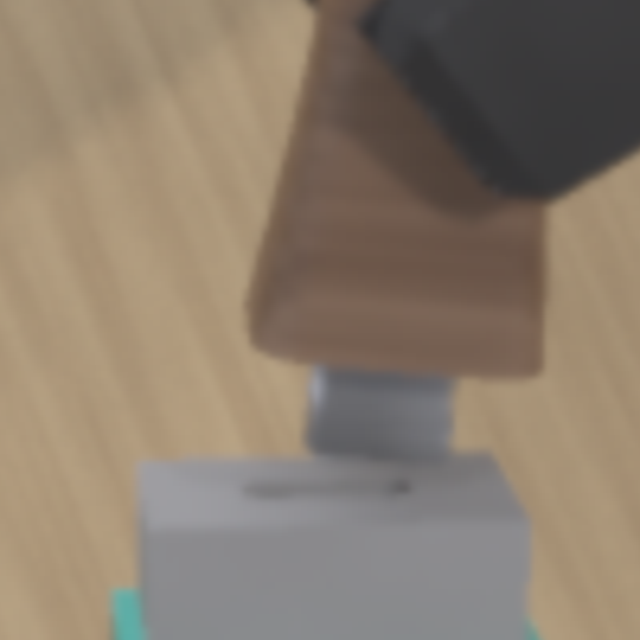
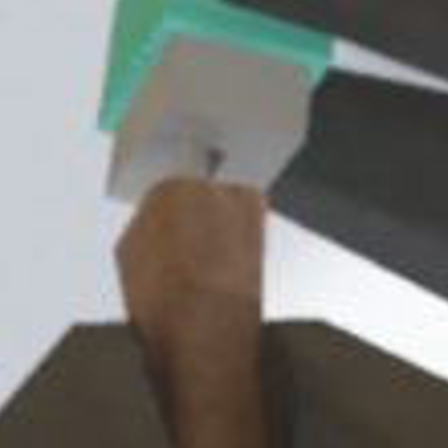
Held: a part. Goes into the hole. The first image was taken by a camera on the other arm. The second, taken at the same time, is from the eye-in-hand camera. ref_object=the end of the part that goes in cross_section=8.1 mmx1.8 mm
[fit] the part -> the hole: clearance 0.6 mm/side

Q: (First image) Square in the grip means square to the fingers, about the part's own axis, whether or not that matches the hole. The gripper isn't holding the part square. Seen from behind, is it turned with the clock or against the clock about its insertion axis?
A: It's turned with the clock.
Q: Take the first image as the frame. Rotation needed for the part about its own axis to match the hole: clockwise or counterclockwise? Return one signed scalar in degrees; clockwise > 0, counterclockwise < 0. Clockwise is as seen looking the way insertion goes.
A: -1
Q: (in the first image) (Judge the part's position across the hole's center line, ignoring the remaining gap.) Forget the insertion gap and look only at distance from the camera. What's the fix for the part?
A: Move it toward the camera.
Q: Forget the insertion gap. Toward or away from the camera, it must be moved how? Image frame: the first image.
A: Toward the camera
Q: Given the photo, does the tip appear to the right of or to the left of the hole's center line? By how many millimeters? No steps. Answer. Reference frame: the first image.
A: 2.6 mm right
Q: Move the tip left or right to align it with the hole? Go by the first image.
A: Left
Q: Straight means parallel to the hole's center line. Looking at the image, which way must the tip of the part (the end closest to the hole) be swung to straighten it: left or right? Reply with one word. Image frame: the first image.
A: right
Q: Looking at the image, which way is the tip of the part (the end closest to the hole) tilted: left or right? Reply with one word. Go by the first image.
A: left
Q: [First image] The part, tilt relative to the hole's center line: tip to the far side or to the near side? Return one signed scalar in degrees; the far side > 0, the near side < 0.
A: 7
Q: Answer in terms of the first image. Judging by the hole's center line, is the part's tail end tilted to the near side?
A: Yes
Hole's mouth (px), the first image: [325, 489]
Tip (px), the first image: [374, 453]
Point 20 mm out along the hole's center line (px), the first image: [328, 119]
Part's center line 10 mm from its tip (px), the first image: [399, 281]
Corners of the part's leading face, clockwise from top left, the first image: [304, 441], [441, 453], [445, 465], [306, 453]
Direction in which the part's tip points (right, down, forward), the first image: [-0.08, 0.90, 0.43]
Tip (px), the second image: [184, 162]
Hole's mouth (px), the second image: [200, 169]
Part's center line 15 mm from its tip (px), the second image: [194, 302]
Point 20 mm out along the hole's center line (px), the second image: [177, 361]
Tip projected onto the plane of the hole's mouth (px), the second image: [185, 150]
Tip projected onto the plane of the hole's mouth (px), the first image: [374, 475]
